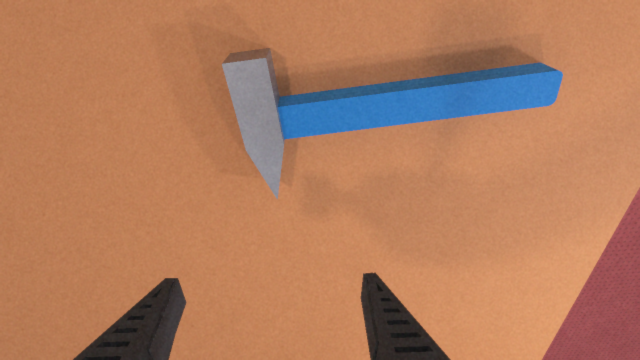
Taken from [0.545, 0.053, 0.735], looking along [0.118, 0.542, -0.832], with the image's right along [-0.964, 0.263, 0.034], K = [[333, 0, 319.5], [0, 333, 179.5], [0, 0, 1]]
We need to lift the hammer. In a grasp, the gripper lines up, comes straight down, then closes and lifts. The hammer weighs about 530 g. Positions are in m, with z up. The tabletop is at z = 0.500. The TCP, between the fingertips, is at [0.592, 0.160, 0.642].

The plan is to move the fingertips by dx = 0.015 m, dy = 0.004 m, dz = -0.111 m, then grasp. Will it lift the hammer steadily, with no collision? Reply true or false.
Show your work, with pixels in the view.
Open fingertips: [214, 167] and [320, 166]
Their height above the table: 0.031 m
Way in: clear.
Between the pads: nothing. They close 0.004 m short of it.
Answer: false

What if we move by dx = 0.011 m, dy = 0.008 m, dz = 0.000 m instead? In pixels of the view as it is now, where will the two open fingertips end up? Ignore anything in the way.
[168, 306] and [341, 301]

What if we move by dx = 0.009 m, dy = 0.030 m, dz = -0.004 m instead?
[198, 324] and [353, 320]

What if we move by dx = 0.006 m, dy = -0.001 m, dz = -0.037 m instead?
[193, 231] and [340, 227]
